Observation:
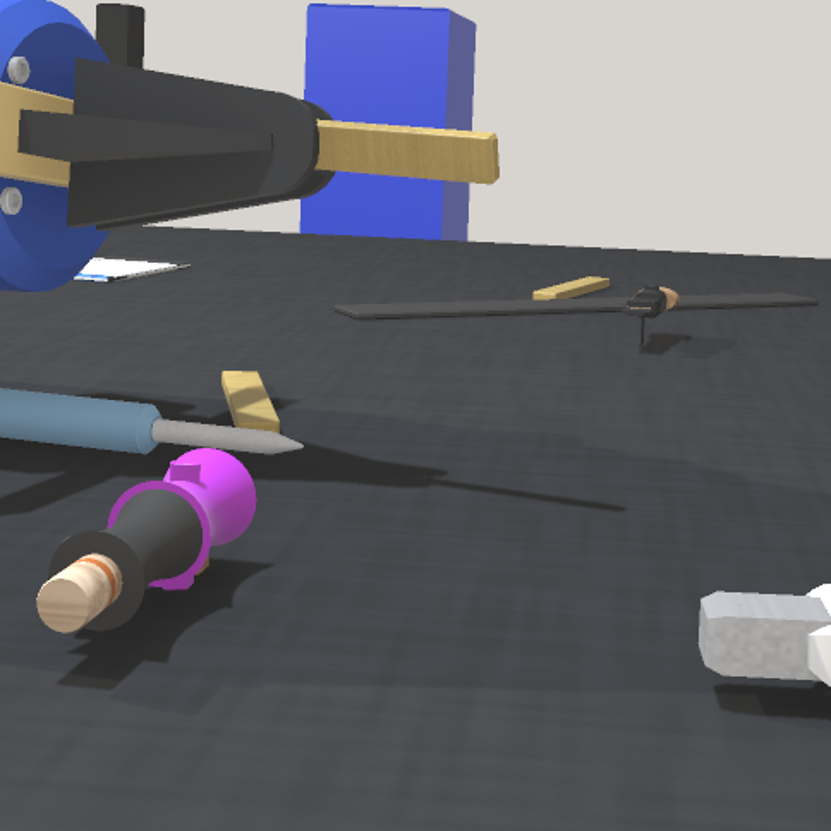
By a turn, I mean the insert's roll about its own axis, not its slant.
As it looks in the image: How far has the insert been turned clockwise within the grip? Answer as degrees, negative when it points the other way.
-25

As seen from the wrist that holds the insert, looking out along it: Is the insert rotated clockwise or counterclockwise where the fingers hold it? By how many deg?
clockwise, 25 degrees

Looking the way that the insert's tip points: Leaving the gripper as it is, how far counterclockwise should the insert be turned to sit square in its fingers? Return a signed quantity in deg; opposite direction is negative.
25

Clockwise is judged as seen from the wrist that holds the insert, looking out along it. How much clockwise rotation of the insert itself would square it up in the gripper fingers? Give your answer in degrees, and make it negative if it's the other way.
-25
